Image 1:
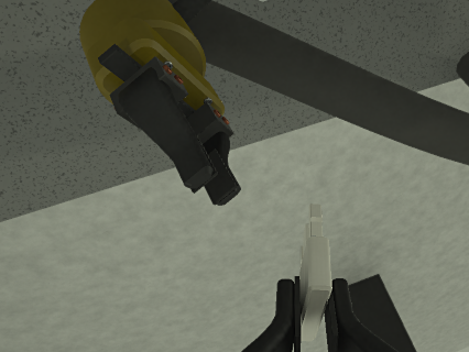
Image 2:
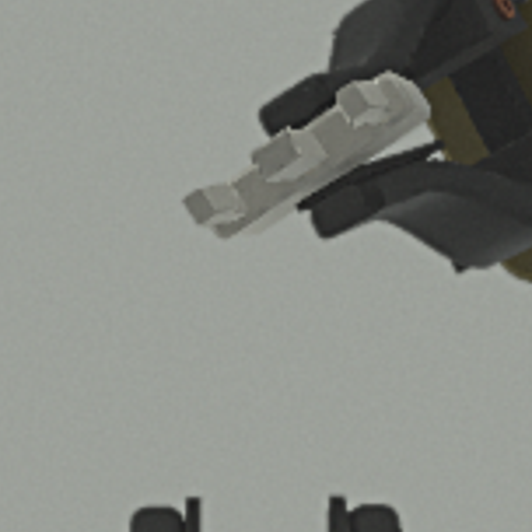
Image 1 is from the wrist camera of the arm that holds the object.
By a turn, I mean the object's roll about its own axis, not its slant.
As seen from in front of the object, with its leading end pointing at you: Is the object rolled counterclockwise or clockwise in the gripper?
Counterclockwise
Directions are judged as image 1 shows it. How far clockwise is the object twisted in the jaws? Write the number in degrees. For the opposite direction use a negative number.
+6
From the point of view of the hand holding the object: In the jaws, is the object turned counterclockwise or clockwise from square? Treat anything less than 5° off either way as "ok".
Clockwise
